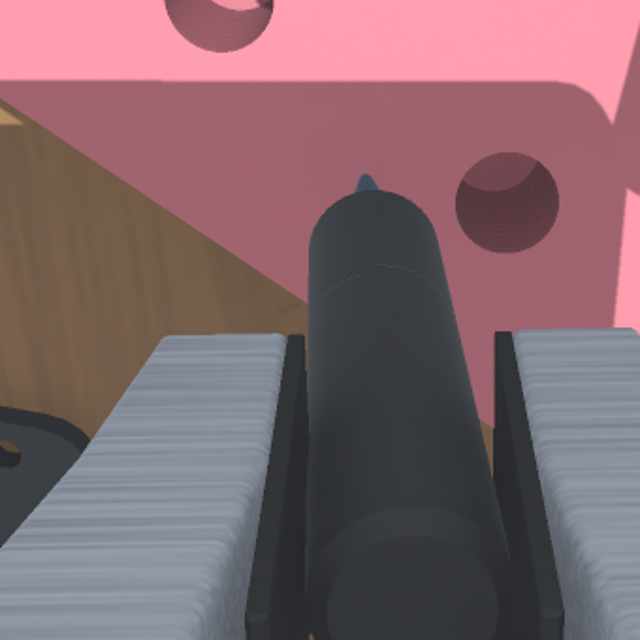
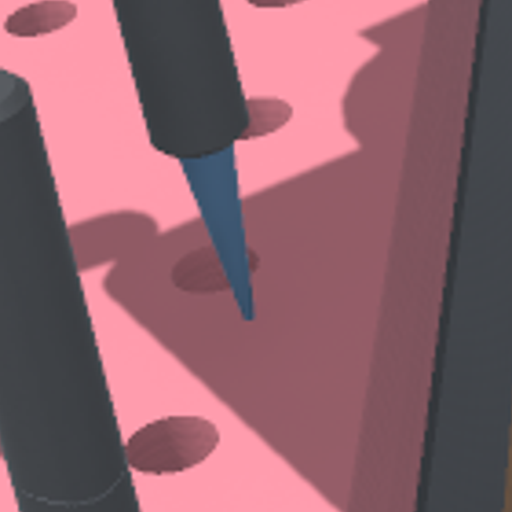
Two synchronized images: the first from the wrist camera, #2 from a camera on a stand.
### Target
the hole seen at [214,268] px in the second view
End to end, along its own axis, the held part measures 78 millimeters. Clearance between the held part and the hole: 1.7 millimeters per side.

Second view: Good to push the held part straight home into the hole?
Not yet. Move the held part 2.3 mm left and 12.8 mm away from the camera. Then push it straight in.
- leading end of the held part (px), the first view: (365, 180)
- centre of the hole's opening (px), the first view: (507, 203)
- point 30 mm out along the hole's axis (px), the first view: (533, 316)
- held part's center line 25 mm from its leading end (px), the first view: (375, 266)
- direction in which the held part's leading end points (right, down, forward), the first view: [-0.05, -0.44, 0.90]
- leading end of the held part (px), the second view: (249, 317)
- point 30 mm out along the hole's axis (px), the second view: (154, 17)
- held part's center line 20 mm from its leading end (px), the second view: (204, 145)
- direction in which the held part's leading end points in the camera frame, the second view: [0.26, 0.88, 0.39]
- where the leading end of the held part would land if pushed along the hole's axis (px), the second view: (251, 326)
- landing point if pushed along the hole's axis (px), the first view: (366, 177)
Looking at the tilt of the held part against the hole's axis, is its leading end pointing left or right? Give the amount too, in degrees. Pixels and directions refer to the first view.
left, 2°
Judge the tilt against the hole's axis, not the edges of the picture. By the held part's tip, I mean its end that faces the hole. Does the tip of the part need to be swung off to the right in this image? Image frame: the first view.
Yes.
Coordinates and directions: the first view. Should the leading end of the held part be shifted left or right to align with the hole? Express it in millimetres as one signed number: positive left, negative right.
-12.4
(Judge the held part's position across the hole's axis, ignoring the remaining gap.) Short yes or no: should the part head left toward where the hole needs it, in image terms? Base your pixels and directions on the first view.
No
